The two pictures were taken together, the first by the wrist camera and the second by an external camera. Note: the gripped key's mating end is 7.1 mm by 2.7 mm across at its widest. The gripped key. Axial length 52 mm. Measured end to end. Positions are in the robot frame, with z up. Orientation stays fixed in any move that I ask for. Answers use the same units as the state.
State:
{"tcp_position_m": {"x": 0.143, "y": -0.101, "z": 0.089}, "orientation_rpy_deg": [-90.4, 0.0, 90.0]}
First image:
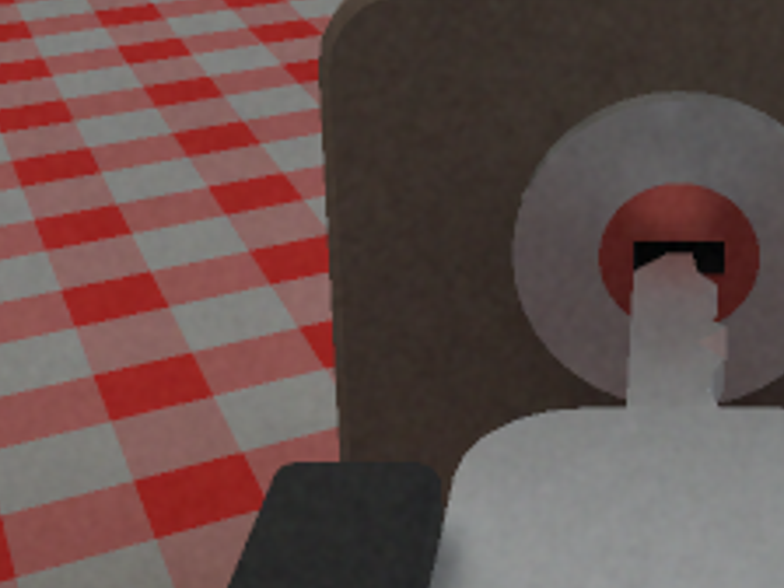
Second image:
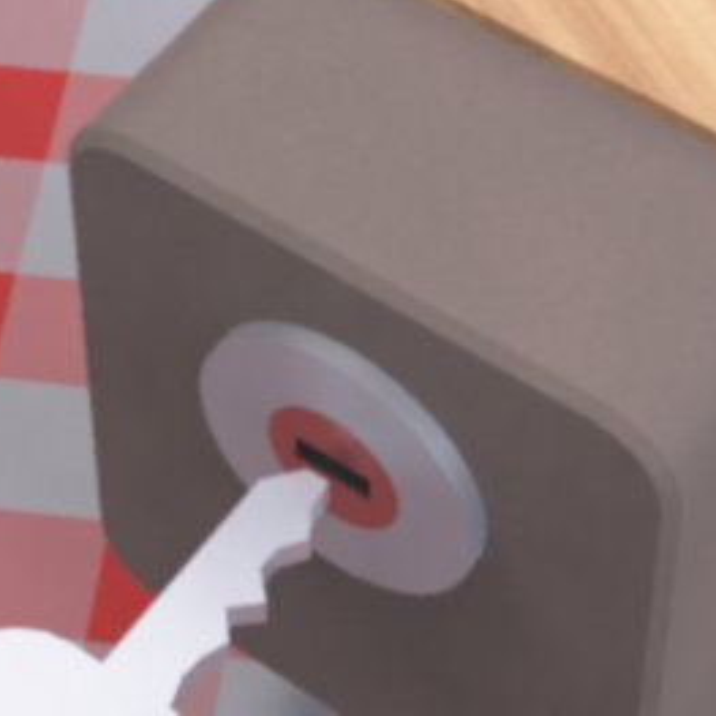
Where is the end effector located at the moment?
{"x": 0.143, "y": -0.101, "z": 0.089}
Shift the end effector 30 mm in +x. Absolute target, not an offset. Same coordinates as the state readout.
{"x": 0.173, "y": -0.101, "z": 0.089}
